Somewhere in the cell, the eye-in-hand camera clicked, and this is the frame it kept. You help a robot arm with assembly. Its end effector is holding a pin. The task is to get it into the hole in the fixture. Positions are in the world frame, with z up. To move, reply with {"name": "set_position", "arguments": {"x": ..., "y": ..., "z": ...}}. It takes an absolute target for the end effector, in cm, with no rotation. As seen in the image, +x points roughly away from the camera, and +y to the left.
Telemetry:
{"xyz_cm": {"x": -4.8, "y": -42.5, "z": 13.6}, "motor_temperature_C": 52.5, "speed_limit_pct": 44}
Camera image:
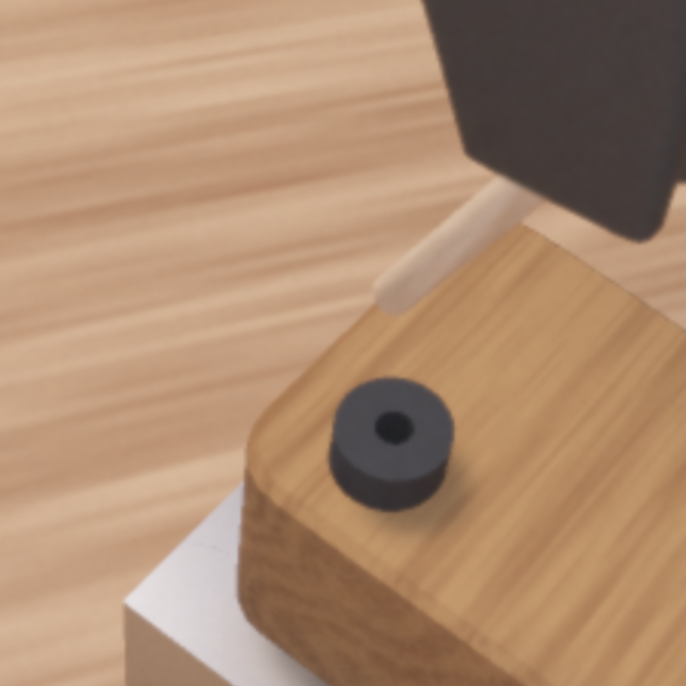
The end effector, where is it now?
{"x": -4.8, "y": -42.5, "z": 13.6}

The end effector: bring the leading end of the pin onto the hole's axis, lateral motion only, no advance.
{"name": "set_position", "arguments": {"x": -4.0, "y": -42.8, "z": 13.6}}
